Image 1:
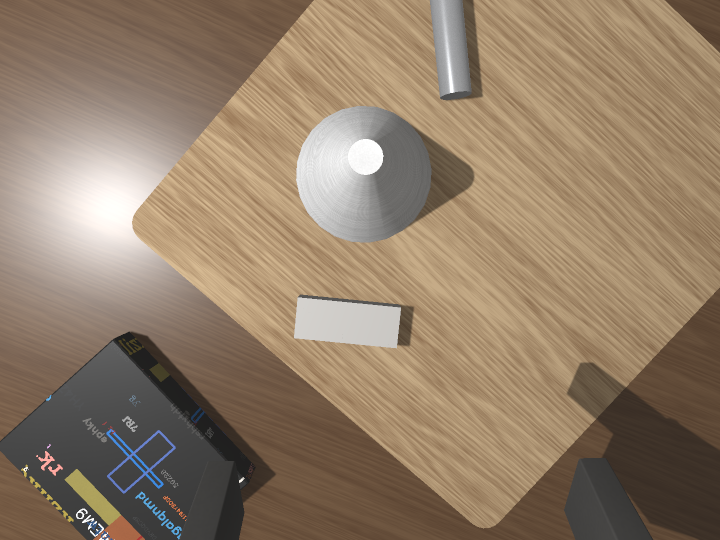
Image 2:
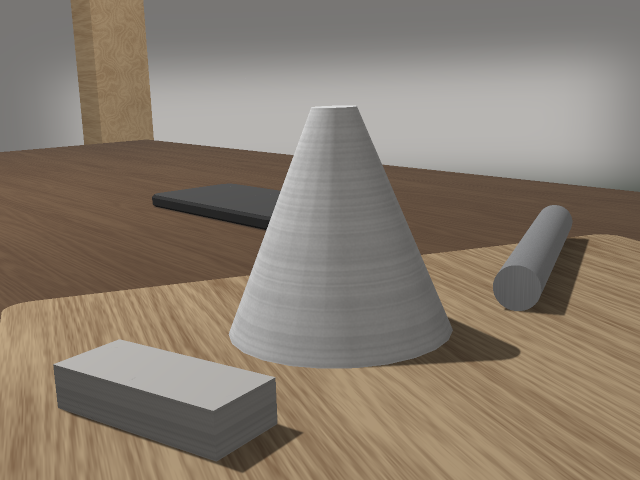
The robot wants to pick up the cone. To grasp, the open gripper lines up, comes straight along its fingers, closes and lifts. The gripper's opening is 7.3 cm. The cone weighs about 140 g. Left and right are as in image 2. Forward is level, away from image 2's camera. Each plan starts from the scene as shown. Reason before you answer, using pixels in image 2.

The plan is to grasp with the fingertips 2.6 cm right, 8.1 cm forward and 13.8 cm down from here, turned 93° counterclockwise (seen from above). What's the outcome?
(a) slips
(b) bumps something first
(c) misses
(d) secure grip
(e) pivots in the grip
Open fingertips: [251, 168] and [348, 144]
Their height above the table: 6.2 cm
Way in: clear.
The fingers overlap it by 2.2 cm from their tips.
Width at the pads: 3.1 cm
Once gripped, the pads press on it about 25° from head-on.
Weight: about 140 g
Center of mass: [338, 262]
The pads can hold that.
Answer: d

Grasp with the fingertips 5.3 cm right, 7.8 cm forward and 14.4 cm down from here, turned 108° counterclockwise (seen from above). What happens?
Open fingertips: [370, 186] and [394, 158]
Their height above the table: 5.7 cm
Way in: clear.
The fingers overlap it by 0.8 cm from their tips.
They meet a corner or a slope.
That's too steep for friction to hold.
Answer: It slips out of the fingers as they lift.

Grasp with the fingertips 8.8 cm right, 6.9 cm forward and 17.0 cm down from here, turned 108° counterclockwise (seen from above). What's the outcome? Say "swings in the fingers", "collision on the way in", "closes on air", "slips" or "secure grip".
Open fingertips: [494, 275] and [489, 226]
Their height above the table: 3.0 cm
Way in: clear.
Between the pads: nothing. They close 2.4 cm short of it.
Answer: closes on air
